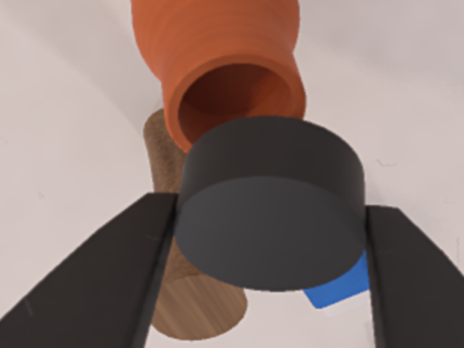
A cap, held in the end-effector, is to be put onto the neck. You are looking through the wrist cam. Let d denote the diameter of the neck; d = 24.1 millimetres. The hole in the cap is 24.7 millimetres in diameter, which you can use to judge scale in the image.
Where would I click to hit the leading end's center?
(273, 178)
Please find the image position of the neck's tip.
(236, 112)
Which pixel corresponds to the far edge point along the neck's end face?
(248, 162)
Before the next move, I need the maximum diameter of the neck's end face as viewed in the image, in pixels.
137 px
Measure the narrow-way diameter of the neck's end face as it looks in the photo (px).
109 px
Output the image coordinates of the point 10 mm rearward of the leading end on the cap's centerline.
(269, 227)
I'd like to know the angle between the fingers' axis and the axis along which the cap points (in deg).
22°
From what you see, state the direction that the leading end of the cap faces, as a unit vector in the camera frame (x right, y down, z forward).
[0.09, -0.76, 0.64]
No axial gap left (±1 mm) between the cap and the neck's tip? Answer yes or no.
No
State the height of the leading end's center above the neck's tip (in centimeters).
1.11 cm
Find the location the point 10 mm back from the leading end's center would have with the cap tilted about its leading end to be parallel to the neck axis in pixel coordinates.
(283, 220)
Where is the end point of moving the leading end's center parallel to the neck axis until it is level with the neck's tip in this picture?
(262, 135)
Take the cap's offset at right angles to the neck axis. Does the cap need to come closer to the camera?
Yes.
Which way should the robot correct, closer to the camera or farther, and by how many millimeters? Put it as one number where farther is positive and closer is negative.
-6.2 mm
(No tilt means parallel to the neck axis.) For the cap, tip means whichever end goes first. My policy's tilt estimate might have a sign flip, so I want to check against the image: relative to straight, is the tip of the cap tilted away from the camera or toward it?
The tip is tilted toward the camera.
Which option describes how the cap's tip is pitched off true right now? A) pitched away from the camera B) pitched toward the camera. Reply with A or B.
B
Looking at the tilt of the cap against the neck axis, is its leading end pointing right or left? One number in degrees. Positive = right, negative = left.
+13
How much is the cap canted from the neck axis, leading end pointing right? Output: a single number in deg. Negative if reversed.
+13
